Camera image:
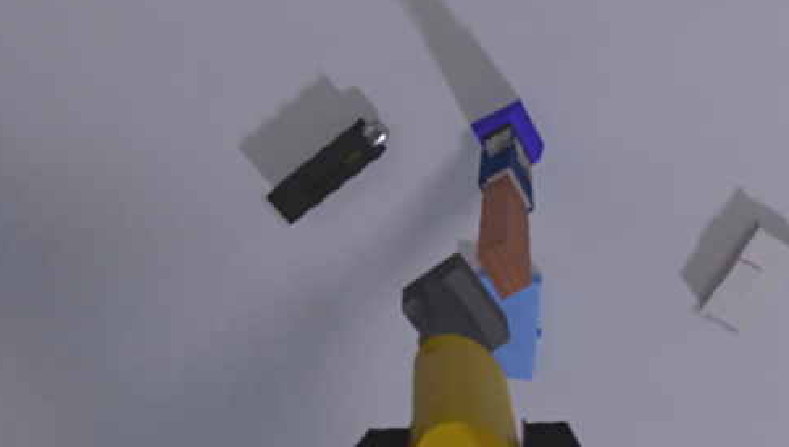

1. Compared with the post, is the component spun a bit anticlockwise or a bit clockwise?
anticlockwise
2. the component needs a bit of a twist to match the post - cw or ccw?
cw
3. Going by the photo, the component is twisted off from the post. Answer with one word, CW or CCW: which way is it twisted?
CCW
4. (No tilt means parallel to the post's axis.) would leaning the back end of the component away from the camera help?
yes
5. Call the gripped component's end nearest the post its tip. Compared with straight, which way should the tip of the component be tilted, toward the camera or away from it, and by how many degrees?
Toward the camera, 3°
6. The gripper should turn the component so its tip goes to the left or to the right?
So the tip goes to the right.
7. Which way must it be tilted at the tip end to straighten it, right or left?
right
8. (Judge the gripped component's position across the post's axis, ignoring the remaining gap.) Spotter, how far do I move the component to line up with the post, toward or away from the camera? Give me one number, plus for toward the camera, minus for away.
+5.6 mm
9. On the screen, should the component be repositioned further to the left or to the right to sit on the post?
It should be repositioned further to the right.
